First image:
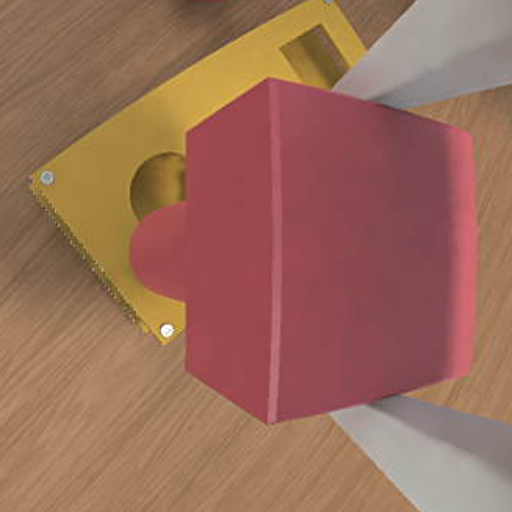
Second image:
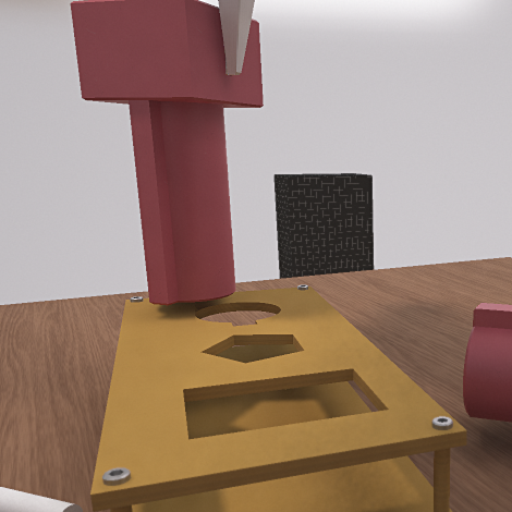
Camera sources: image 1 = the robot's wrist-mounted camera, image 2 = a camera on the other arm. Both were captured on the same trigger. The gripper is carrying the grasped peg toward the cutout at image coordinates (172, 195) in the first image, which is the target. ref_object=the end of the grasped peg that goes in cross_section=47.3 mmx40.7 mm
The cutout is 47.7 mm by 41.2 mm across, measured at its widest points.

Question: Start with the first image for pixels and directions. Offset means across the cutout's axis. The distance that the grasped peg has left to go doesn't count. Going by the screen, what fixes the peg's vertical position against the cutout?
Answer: Bring it higher
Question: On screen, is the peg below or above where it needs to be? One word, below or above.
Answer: below
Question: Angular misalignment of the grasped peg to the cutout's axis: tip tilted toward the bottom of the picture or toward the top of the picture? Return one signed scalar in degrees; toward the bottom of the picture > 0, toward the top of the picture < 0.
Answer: +0.3
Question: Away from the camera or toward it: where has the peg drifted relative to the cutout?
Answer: Toward it
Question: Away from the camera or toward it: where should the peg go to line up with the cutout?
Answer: Away from it
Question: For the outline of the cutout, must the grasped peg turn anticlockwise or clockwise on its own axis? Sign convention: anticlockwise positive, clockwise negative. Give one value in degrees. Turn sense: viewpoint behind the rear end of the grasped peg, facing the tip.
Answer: +38.7
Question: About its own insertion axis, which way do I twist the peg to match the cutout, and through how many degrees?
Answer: Counterclockwise, through 38.7 degrees.
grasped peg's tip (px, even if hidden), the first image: (172, 251)
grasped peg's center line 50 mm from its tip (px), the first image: (219, 251)
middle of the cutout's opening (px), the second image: (238, 311)
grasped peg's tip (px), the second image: (194, 293)
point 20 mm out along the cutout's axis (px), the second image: (235, 272)
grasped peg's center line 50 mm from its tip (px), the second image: (186, 194)
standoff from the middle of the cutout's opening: 6.7 mm
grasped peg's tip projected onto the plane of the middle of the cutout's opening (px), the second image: (195, 306)
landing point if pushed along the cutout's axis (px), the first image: (167, 251)
